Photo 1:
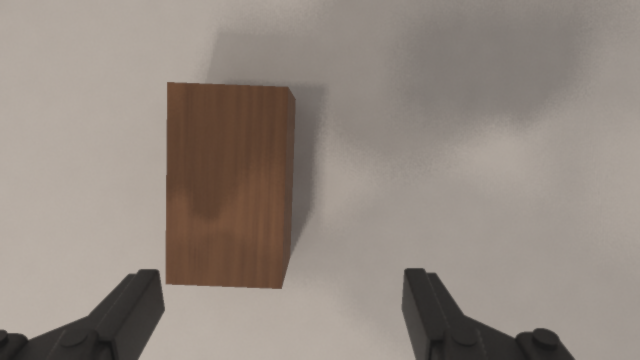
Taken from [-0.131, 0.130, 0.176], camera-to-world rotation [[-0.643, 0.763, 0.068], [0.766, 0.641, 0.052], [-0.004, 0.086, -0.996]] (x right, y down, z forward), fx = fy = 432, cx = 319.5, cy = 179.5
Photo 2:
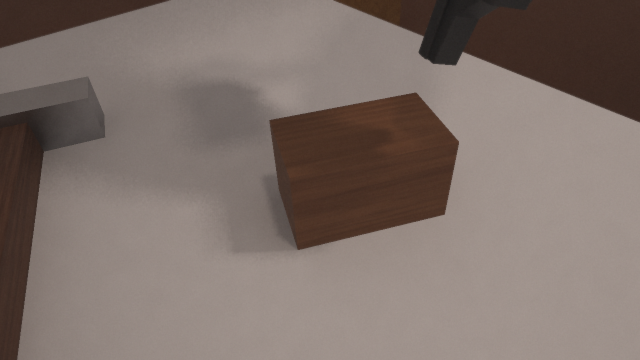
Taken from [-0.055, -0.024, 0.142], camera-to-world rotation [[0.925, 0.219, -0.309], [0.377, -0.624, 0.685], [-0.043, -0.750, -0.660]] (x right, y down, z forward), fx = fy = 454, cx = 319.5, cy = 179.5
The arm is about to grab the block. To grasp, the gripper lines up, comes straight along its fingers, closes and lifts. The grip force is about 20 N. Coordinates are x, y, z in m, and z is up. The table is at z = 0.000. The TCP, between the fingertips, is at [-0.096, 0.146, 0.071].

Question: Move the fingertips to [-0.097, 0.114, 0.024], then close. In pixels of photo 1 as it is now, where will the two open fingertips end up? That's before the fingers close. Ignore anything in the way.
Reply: [142, 186] and [311, 185]

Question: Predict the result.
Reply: It's held firmly, and lifts cleanly.
